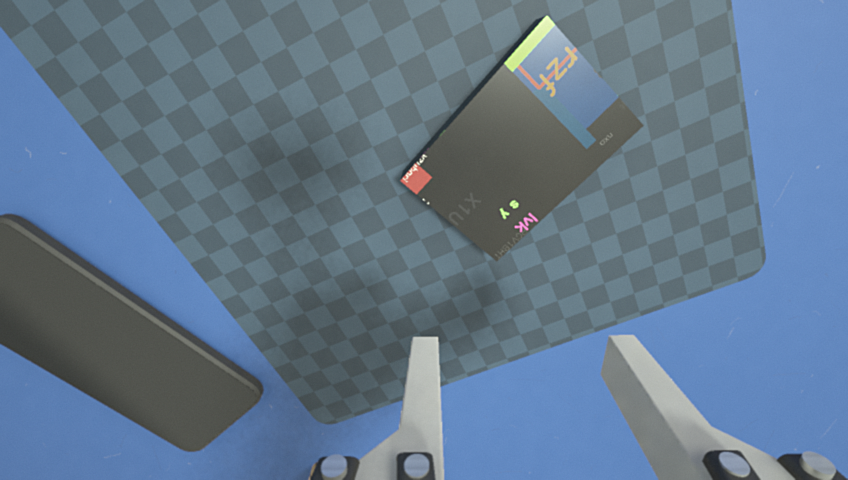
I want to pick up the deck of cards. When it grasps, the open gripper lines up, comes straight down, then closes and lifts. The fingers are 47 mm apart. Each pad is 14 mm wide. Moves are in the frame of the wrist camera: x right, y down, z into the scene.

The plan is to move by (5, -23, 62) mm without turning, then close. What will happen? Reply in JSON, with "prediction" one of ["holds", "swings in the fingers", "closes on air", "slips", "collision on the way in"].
{"prediction": "closes on air"}
